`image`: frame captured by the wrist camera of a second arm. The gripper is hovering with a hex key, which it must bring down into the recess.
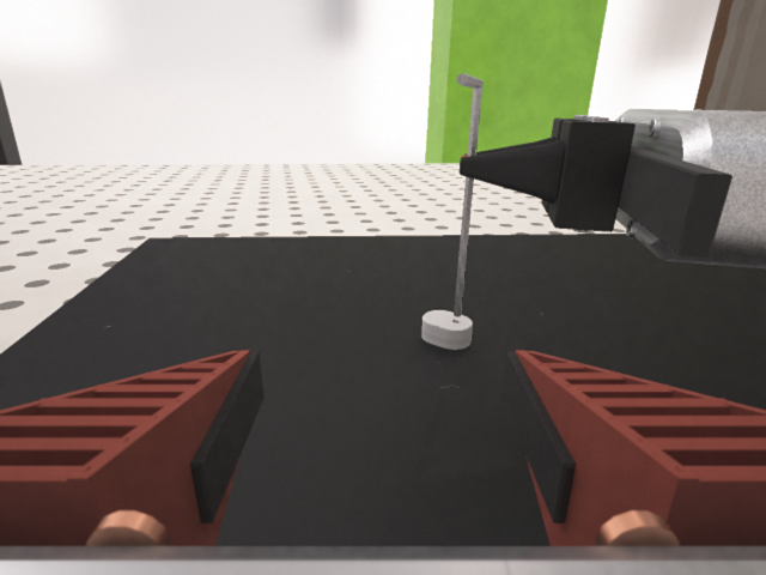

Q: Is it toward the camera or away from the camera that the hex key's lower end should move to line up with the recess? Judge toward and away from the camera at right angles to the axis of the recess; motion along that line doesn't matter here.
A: Away

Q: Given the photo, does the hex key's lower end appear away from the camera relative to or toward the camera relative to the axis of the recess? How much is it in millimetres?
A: Toward, 26 mm

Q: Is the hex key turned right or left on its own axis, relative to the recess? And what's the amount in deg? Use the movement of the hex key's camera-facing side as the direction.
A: Can't tell exactly from this view: probably between 3° right and 72° right. I'd look again from closer, or from another side.

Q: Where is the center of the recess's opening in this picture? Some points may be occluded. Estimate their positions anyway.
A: [456, 321]

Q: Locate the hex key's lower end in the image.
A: [457, 315]

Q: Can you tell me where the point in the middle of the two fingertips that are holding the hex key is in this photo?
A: [460, 164]

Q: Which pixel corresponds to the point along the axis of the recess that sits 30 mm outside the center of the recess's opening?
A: [462, 257]

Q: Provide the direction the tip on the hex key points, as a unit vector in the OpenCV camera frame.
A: [-0.02, 0.93, 0.37]

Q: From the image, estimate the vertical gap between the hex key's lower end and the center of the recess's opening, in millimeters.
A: 15 mm

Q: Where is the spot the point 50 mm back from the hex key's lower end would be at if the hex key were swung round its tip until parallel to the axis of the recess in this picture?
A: [469, 184]

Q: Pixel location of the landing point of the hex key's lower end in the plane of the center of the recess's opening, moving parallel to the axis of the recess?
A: [454, 348]
